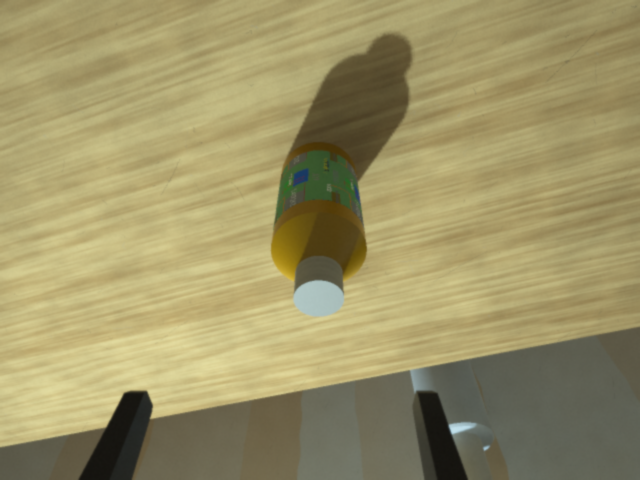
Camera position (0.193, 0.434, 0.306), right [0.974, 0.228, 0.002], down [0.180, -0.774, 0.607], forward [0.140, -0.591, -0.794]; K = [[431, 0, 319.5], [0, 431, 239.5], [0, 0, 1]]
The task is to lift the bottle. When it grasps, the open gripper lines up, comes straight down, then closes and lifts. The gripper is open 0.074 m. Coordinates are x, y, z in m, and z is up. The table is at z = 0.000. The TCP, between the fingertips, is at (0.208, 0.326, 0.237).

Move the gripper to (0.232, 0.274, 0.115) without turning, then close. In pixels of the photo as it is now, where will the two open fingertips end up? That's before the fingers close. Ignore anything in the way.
(257, 265) and (384, 265)

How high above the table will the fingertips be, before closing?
0.115 m

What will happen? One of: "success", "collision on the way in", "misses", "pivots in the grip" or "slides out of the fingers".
success
